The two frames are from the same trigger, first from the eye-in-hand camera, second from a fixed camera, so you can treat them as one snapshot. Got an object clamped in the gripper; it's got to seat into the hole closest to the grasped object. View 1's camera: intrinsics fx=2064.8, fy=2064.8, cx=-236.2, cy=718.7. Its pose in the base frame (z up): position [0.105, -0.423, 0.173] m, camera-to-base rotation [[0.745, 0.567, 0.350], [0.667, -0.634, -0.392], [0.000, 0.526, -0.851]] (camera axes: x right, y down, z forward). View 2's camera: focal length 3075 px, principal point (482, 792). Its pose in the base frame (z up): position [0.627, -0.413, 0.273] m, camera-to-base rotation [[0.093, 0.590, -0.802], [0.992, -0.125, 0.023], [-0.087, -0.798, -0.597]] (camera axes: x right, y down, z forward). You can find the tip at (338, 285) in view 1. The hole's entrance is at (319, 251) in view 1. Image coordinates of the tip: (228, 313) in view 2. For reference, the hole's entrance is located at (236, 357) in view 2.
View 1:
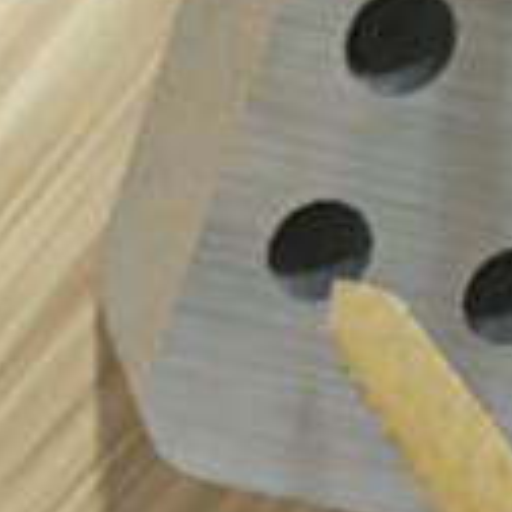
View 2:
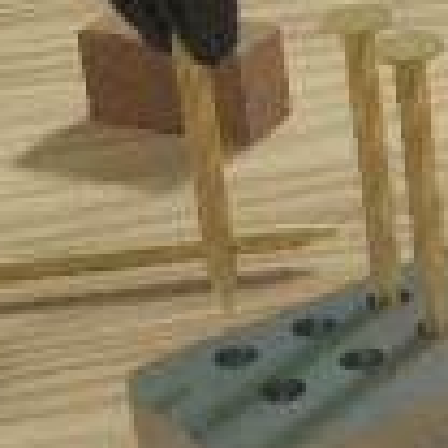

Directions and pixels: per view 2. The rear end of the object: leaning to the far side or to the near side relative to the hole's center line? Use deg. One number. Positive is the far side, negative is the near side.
0.1

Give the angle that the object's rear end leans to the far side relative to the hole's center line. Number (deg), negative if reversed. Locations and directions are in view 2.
0.1
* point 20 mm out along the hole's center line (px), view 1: (390, 354)
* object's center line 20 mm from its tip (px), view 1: (416, 398)
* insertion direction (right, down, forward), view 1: [0.00, -0.53, 0.85]
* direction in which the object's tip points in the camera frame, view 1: [0.00, -0.52, 0.85]
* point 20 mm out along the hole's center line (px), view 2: (219, 248)
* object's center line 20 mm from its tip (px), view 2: (212, 203)
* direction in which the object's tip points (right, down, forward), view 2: [0.08, 0.80, 0.60]
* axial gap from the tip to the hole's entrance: 8 mm
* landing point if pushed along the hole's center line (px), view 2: (235, 355)
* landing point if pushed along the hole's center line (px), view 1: (312, 247)
